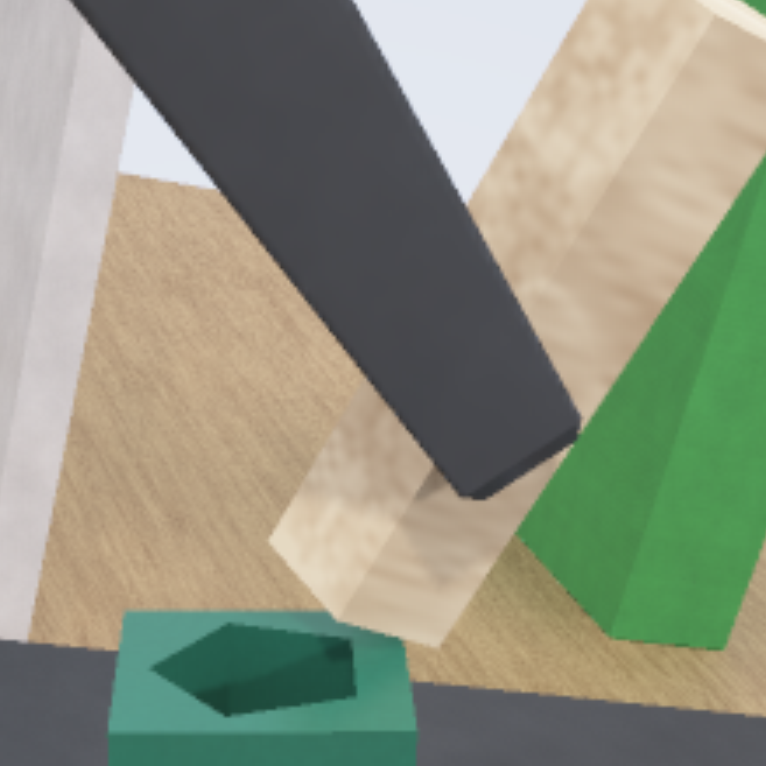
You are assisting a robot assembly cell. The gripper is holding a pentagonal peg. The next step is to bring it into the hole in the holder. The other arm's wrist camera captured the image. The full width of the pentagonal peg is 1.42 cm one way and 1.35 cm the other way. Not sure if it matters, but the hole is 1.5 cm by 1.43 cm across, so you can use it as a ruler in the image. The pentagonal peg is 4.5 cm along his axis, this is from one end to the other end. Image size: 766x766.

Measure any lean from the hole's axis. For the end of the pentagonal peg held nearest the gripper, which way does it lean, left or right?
right
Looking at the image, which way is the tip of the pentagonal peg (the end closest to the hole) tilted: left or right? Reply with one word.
left
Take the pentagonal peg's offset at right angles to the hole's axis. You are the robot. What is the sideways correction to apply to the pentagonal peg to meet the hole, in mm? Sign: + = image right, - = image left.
-6.9 mm
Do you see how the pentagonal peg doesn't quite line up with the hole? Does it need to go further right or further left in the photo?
It needs to go further left.
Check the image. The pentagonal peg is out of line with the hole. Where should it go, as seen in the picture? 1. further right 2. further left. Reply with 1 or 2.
2
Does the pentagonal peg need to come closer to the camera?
Yes.
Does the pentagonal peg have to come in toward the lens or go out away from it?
in
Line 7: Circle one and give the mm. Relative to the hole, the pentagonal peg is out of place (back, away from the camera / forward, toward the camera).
Back, away from the camera, 6.8 mm
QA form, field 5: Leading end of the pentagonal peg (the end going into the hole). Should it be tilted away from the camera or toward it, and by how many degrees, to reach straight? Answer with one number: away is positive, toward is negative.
-4°
